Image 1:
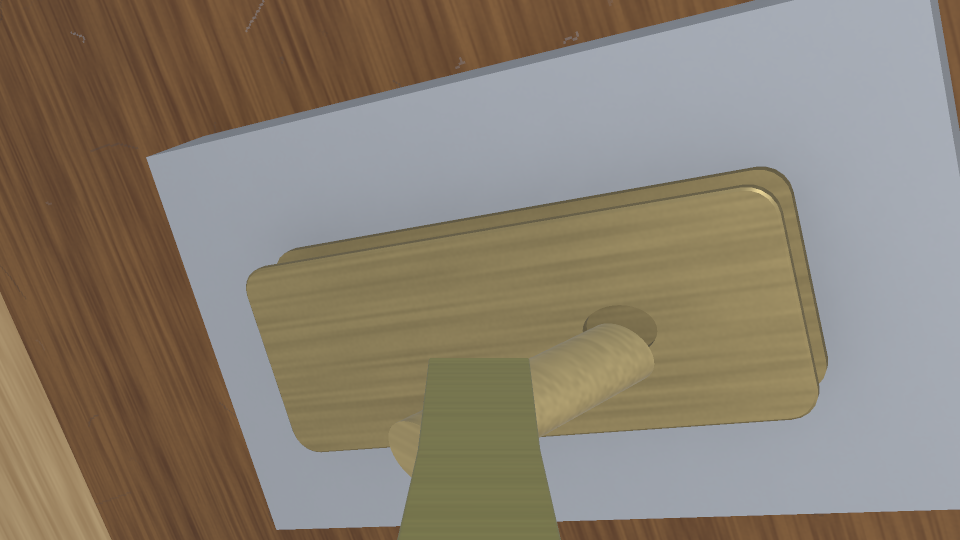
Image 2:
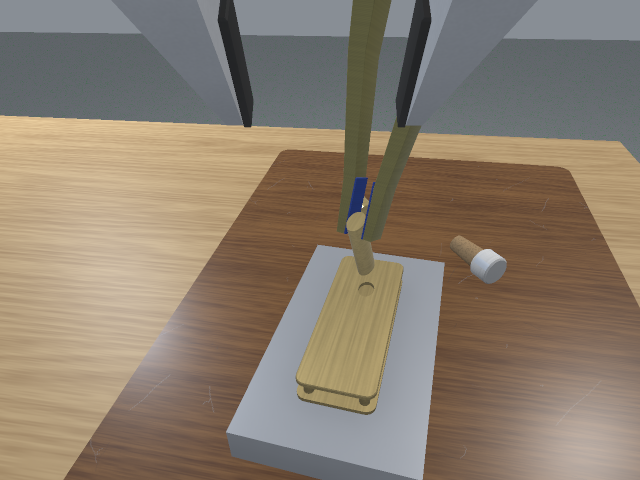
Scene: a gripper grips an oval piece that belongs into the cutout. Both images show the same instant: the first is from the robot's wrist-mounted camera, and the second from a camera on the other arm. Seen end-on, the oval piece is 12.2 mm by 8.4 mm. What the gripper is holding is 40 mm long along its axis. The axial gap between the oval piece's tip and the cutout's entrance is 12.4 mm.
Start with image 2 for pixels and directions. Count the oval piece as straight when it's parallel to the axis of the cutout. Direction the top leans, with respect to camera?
Toward the camera.
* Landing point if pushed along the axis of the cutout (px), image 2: (365, 283)

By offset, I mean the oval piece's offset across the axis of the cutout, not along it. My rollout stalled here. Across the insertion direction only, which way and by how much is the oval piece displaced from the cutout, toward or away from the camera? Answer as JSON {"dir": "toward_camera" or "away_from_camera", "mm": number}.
{"dir": "away_from_camera", "mm": 4}

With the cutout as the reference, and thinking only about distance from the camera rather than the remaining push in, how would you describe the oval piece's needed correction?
Closer to the camera
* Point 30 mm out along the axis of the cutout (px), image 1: (555, 414)
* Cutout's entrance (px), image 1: (619, 330)
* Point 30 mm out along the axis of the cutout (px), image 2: (368, 244)

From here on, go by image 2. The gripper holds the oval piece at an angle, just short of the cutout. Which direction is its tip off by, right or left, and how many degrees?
Right, 8 degrees

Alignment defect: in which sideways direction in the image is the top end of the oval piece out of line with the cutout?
Left
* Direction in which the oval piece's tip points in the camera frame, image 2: [0.19, 0.58, 0.79]
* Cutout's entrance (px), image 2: (366, 289)
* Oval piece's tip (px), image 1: (620, 351)

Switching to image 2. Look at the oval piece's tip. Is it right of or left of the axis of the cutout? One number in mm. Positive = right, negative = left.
-1

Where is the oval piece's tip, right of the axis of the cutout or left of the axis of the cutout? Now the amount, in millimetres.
Left, 1 mm

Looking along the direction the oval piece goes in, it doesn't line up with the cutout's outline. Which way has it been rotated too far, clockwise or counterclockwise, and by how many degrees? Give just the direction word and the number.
clockwise 17
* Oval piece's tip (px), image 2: (366, 266)
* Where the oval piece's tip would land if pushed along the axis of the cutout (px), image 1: (643, 320)
